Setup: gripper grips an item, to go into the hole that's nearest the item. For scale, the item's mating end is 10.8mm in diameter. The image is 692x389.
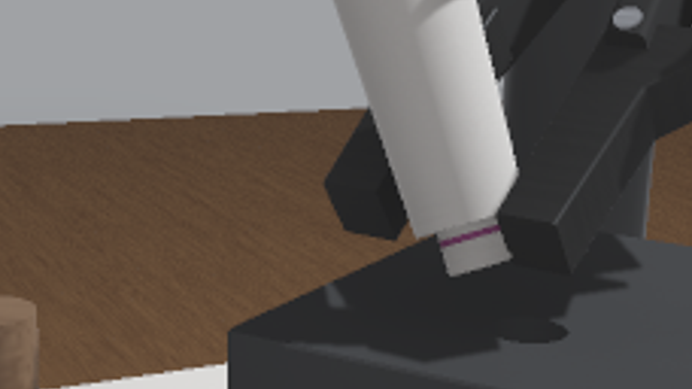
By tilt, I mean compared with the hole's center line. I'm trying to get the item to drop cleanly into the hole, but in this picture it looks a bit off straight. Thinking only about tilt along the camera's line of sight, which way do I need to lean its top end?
Toward the camera
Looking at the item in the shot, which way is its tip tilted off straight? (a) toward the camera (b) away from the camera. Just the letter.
a
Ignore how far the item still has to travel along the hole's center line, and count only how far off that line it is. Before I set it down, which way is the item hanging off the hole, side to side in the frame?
Left
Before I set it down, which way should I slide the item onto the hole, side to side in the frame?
Right
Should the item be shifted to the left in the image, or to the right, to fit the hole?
It should be shifted to the right.
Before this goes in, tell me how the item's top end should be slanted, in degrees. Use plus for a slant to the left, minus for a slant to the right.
-20°
